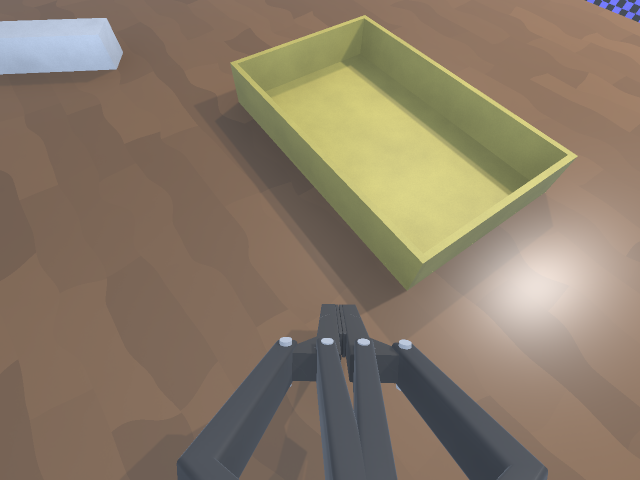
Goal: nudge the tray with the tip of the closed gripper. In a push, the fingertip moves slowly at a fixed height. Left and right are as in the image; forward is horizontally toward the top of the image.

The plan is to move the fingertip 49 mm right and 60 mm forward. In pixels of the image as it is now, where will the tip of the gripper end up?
[417, 218]

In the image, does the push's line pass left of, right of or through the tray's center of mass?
Right of it

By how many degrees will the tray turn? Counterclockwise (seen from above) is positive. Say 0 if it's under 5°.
14
